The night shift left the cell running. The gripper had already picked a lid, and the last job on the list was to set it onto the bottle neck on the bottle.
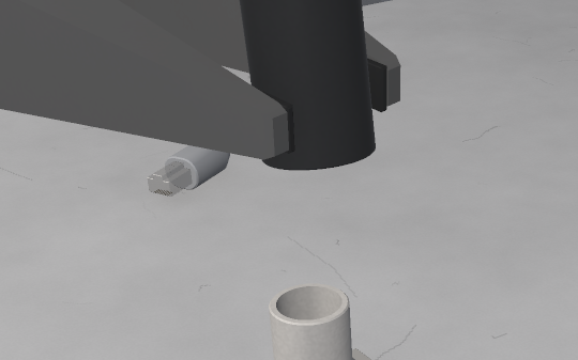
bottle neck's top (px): [309, 302]
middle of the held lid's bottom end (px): [319, 154]
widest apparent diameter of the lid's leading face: 114 px
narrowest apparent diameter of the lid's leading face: 29 px
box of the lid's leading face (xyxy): [261, 139, 375, 170]
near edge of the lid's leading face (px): [320, 169]
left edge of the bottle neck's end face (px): [268, 305]
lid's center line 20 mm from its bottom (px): [304, 35]
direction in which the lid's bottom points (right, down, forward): [0.08, 0.91, 0.40]
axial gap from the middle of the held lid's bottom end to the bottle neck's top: 31.4 mm
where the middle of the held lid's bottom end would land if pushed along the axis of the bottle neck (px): [329, 311]
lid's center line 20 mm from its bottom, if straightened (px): [311, 39]

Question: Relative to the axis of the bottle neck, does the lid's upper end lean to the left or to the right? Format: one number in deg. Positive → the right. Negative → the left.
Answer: -3

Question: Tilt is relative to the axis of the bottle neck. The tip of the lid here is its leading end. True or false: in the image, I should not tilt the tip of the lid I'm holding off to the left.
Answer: False

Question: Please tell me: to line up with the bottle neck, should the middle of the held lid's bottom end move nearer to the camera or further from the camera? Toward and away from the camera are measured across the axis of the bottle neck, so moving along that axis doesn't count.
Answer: further

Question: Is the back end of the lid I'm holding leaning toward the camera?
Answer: No.

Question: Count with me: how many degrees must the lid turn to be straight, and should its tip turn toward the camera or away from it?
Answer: 9 degrees, away from the camera.
